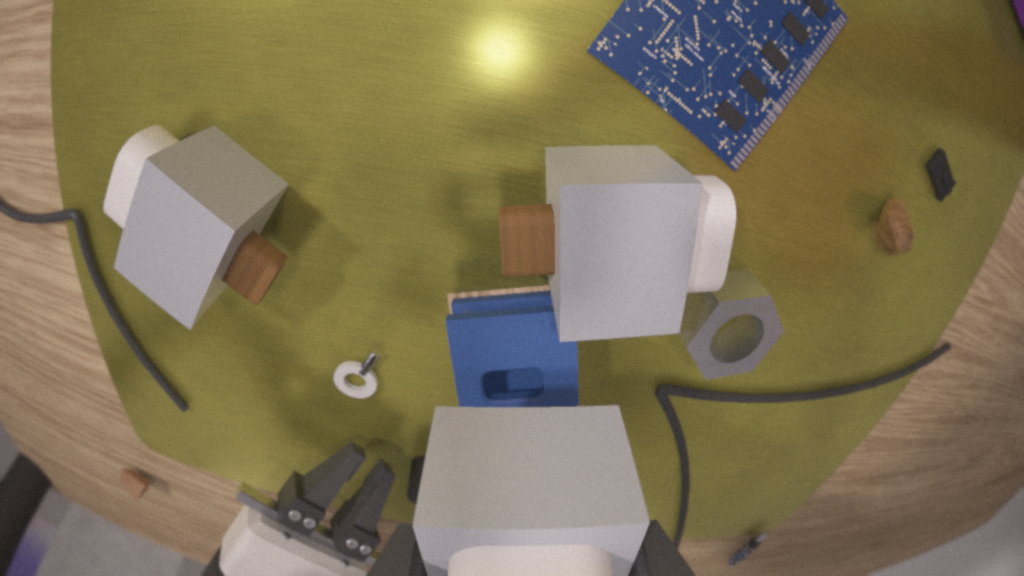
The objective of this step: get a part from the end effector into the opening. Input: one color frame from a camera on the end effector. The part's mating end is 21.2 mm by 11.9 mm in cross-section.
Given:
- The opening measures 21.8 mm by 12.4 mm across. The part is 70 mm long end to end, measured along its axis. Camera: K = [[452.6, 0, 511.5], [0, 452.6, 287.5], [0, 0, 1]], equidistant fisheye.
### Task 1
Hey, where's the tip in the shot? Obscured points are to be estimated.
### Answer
(524, 420)
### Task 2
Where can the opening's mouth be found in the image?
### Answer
(513, 386)
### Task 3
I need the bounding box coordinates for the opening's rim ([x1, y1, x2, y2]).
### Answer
[481, 368, 544, 402]
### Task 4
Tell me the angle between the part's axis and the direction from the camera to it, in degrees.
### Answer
43.5 degrees
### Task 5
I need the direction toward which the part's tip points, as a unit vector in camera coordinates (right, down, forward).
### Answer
[0.00, -0.45, 0.89]
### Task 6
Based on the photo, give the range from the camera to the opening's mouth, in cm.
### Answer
16.3 cm
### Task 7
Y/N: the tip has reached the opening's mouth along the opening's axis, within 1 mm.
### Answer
no
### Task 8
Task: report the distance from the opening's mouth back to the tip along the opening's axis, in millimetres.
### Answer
22.1 mm
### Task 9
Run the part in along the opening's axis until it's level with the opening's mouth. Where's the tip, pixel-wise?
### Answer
(523, 385)
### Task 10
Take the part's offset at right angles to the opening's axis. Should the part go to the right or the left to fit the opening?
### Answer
It should go to the left.
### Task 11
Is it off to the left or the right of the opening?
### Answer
right
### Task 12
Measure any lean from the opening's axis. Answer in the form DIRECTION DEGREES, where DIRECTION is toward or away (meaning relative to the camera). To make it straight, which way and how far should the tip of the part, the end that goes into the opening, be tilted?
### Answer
away 7.8
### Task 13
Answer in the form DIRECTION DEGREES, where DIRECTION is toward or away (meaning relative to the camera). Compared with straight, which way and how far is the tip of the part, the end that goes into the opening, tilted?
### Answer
toward 7.8
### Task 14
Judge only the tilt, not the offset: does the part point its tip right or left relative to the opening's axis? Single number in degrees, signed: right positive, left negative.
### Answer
0.6
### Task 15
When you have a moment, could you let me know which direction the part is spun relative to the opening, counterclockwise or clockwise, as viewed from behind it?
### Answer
Clockwise
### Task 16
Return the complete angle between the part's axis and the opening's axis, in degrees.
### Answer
7.8 degrees
